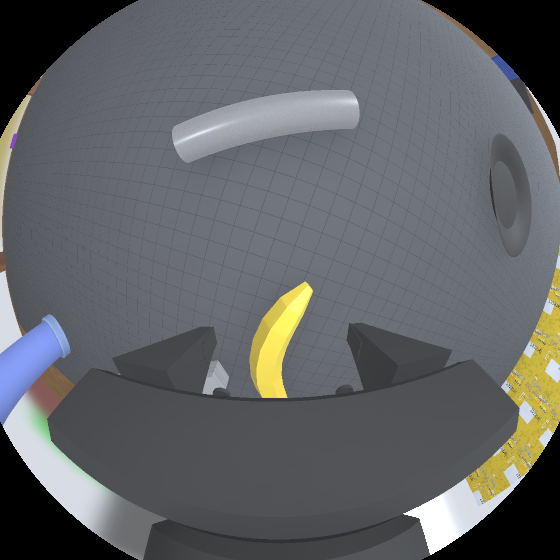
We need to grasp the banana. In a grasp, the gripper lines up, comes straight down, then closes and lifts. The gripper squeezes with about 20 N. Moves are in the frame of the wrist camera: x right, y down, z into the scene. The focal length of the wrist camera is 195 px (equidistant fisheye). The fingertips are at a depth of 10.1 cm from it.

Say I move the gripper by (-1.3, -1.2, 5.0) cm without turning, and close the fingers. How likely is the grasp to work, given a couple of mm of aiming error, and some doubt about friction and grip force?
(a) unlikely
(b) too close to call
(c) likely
b

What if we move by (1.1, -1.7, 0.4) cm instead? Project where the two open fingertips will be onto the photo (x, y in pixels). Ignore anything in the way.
(235, 303) and (364, 299)

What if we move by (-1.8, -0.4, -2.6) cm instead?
(161, 339) and (327, 342)

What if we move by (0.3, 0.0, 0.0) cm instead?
(220, 335) and (352, 331)

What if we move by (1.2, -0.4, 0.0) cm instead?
(236, 328) and (368, 322)

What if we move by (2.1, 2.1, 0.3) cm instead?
(254, 368) and (374, 360)

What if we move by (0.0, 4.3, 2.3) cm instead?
(230, 382) and (332, 380)

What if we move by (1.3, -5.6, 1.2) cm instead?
(242, 237) and (360, 236)
